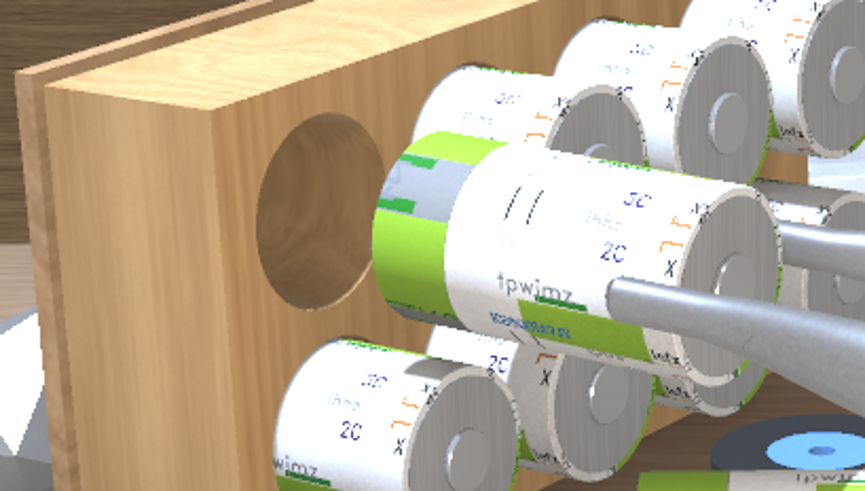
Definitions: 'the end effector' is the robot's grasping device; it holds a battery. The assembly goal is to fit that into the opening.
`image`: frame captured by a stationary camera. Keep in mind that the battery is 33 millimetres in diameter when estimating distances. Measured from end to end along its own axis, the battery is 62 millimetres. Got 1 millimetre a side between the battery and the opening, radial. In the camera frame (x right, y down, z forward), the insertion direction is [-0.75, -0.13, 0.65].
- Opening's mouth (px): (322, 211)
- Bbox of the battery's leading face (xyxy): [370, 131, 485, 318]
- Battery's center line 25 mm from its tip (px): (547, 249)
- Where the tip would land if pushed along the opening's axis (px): (345, 211)

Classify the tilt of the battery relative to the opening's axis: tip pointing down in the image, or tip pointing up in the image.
Up

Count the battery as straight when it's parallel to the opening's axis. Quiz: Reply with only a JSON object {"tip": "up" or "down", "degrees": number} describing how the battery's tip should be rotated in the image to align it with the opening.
{"tip": "down", "degrees": 2}

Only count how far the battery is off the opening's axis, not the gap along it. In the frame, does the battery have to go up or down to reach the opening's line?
It has to go down in the frame.

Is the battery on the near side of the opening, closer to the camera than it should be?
No

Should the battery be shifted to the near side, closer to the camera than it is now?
Yes

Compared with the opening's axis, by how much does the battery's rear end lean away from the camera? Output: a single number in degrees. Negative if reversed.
3

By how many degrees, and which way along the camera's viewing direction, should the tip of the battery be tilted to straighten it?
3° away from the camera
